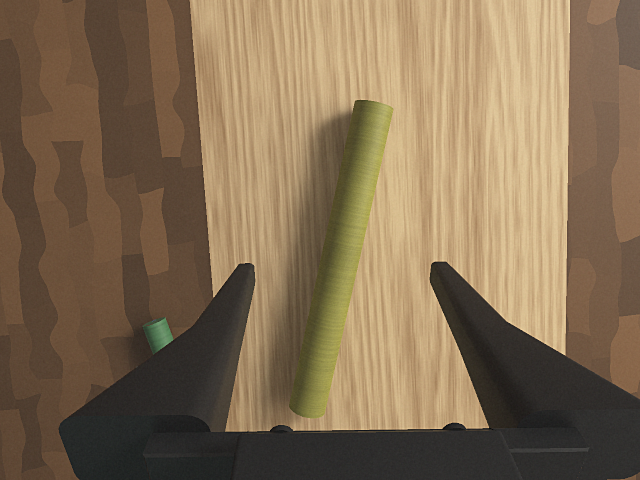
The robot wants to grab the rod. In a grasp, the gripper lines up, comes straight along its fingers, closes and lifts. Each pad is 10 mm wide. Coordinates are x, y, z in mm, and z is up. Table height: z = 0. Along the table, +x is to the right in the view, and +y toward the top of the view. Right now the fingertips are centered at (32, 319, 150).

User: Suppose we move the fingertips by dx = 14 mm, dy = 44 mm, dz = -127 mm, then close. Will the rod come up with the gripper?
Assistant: No

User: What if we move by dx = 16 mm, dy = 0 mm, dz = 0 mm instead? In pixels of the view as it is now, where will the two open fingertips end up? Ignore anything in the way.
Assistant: (299, 273) and (474, 271)

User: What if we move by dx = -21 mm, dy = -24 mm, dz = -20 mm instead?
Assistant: (211, 321) and (366, 319)

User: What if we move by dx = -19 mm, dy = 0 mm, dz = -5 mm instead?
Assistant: (206, 270) and (377, 269)

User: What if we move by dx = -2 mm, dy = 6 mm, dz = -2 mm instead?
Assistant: (250, 257) and (424, 255)

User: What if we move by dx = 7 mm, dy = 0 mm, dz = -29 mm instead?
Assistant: (279, 260) and (428, 259)

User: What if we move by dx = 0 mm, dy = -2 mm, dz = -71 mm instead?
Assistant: (272, 251) and (395, 250)

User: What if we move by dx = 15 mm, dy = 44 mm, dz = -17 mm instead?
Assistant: (297, 154) and (461, 153)

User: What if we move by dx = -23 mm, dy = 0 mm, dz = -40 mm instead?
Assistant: (215, 257) and (357, 255)
